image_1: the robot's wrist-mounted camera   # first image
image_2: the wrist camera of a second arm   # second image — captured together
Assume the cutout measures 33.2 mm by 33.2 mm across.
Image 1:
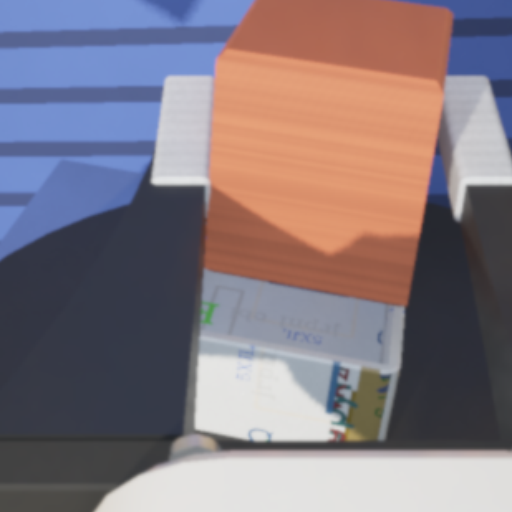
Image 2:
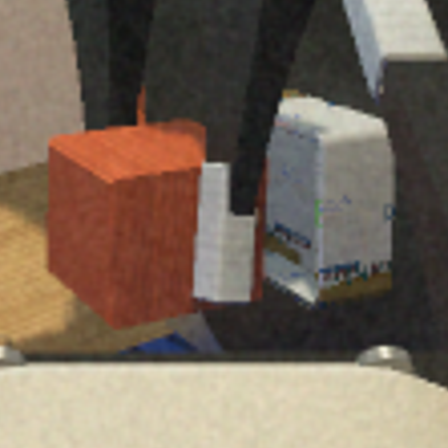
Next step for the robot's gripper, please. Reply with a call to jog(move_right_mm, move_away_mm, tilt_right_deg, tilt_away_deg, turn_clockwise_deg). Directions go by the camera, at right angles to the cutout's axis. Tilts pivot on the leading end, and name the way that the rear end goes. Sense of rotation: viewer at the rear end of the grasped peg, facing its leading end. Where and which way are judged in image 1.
jog(-3.6, -0.6, 1, 1, -2)
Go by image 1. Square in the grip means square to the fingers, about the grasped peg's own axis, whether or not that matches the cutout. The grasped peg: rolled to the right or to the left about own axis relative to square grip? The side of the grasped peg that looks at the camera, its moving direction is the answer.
Left
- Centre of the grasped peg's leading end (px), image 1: [319, 238]
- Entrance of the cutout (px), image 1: [291, 278]
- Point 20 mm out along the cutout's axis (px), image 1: [305, 175]
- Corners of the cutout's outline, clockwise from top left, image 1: [215, 210], [395, 242], [383, 360], [170, 320]
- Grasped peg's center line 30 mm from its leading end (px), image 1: [339, 72]
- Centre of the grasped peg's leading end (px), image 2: [227, 204]
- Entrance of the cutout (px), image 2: [268, 199]
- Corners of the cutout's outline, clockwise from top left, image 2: [228, 110], [315, 143], [312, 299], [227, 248]
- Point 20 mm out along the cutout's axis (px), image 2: [190, 213]
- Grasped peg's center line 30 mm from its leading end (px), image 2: [107, 224]
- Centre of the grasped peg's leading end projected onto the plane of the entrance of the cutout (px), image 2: [259, 198]
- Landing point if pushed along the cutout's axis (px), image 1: [313, 279]
